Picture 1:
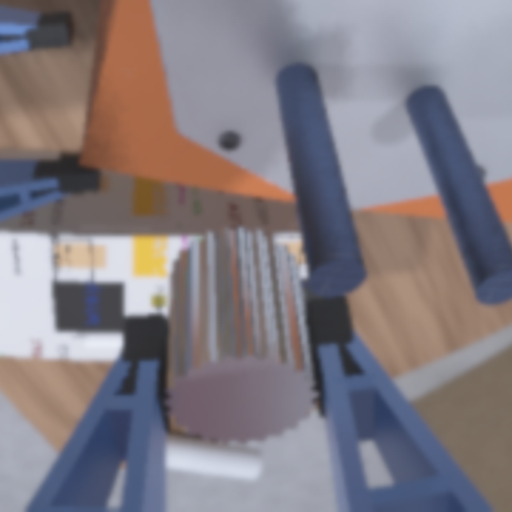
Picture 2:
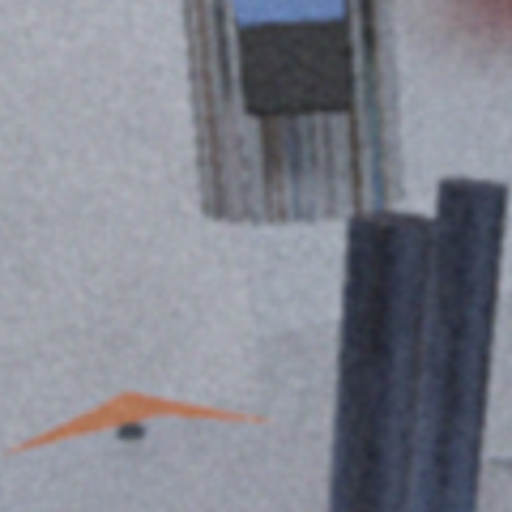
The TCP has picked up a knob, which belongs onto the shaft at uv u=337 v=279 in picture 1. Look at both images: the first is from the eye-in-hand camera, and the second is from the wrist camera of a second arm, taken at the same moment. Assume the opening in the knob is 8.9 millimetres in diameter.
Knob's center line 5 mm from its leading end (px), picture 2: (299, 145)
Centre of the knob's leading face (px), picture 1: (234, 274)
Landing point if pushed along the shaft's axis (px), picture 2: (301, 242)
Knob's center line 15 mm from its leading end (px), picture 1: (238, 353)
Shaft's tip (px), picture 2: (391, 217)
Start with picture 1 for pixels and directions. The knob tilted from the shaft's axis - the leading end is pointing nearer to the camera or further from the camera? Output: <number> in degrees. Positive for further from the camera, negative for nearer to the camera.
+8
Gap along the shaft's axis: 3.3 mm
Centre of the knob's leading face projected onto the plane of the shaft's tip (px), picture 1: (232, 257)
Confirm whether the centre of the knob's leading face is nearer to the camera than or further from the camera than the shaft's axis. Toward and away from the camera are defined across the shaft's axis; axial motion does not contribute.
Nearer
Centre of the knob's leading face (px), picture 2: (303, 204)
